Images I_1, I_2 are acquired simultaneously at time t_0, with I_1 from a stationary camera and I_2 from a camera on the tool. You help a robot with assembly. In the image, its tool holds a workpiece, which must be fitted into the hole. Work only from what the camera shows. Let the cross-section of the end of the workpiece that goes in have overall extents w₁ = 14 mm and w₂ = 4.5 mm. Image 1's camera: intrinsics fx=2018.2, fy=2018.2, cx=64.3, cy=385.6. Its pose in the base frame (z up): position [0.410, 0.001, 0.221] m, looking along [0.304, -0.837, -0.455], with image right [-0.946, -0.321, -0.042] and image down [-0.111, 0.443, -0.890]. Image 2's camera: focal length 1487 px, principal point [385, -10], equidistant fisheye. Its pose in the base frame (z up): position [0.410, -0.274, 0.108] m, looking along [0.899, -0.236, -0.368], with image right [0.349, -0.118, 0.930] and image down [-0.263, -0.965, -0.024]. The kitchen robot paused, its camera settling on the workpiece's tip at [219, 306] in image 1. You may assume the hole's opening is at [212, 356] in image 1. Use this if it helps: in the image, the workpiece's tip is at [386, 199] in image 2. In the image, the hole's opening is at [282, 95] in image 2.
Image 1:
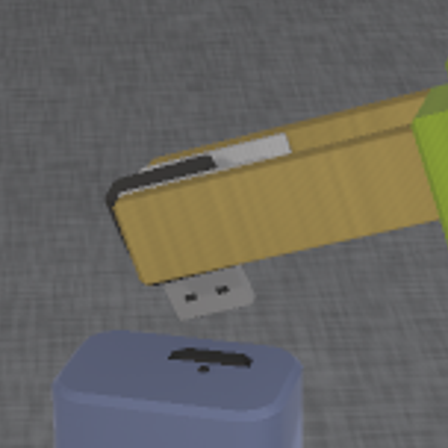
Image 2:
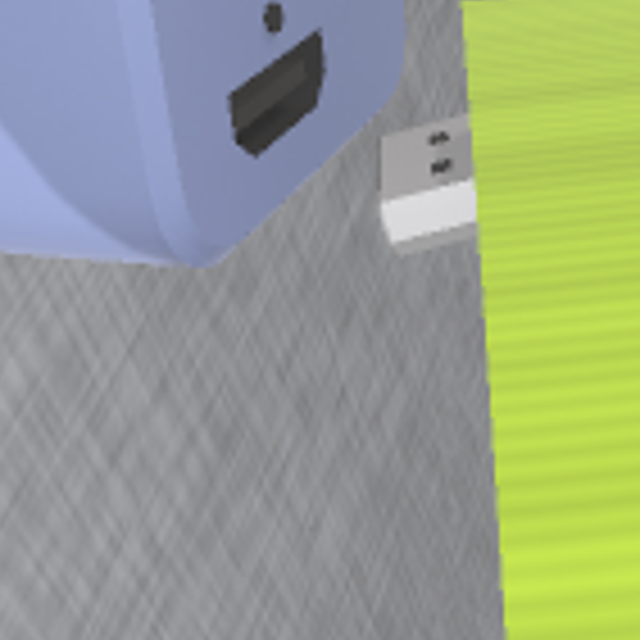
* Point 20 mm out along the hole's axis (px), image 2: [578, 95]
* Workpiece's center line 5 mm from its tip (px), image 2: [459, 180]
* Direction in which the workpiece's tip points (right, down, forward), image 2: [-0.96, 0.26, 0.06]
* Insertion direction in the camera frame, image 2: [-0.93, 0.02, 0.37]
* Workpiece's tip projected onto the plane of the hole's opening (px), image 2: [301, 197]
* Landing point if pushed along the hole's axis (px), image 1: [219, 338]
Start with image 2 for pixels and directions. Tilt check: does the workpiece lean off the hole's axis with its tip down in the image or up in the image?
Down
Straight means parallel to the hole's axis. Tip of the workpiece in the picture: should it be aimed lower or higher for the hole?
higher
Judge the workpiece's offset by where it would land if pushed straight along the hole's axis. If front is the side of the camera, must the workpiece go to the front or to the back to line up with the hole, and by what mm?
To the front, 3 mm.
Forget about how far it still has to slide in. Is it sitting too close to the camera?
No
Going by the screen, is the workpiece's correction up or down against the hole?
The correction is up on the screen.
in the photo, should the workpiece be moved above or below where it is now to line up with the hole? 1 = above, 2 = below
1
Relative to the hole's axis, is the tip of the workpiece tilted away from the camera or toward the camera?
Toward
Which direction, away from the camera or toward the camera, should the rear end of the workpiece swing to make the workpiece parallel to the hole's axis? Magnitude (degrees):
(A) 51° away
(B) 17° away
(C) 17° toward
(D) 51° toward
C
